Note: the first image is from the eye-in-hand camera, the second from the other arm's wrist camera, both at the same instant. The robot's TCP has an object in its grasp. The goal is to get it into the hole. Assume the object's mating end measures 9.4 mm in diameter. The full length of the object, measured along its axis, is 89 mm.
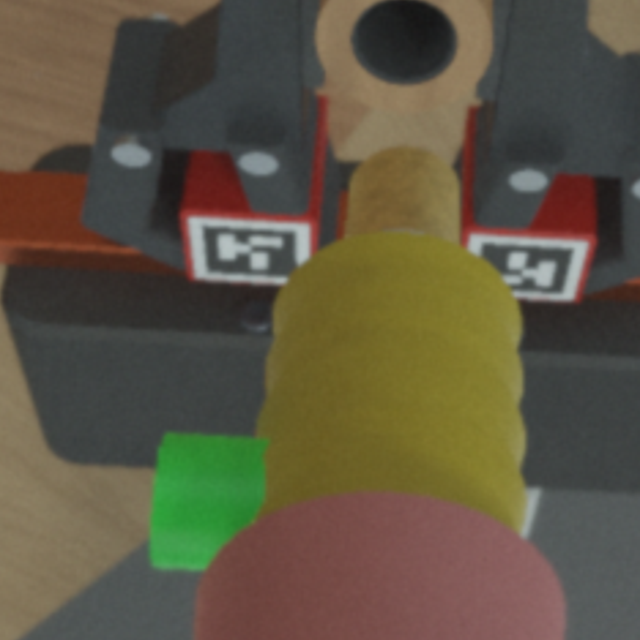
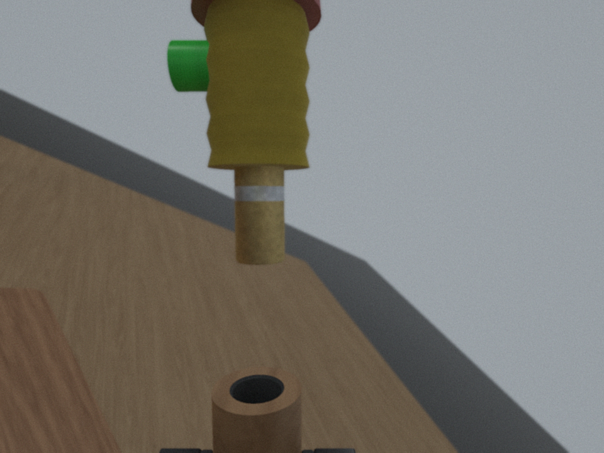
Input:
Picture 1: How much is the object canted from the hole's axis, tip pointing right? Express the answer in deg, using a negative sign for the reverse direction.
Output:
0.1
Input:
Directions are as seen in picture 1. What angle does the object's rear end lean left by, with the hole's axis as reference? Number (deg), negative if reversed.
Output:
0.1
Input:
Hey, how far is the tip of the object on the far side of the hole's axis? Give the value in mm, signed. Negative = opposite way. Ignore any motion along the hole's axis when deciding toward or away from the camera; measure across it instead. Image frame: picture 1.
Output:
-1.5
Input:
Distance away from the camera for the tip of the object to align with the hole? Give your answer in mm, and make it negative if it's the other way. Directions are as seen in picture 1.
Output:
1.5
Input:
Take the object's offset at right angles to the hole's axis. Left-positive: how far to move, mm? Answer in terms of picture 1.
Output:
0.8 mm
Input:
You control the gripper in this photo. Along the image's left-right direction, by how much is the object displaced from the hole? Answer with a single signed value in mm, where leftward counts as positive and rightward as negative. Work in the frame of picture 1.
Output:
-0.8 mm
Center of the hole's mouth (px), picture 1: [404, 41]
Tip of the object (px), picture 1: [405, 187]
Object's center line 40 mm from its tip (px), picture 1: [384, 552]
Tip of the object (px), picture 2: [260, 260]
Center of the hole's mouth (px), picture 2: [257, 388]
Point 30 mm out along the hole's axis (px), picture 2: [255, 236]
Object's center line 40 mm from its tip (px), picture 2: [257, 46]
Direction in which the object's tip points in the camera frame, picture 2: [0.00, 1.00, 0.09]
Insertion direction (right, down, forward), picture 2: [0.00, 0.99, 0.11]
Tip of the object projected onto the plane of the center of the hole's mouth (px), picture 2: [261, 384]
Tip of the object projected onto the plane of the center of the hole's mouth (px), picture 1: [413, 29]
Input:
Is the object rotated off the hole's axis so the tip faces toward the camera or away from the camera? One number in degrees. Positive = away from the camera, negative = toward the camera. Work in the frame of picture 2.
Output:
-1.2
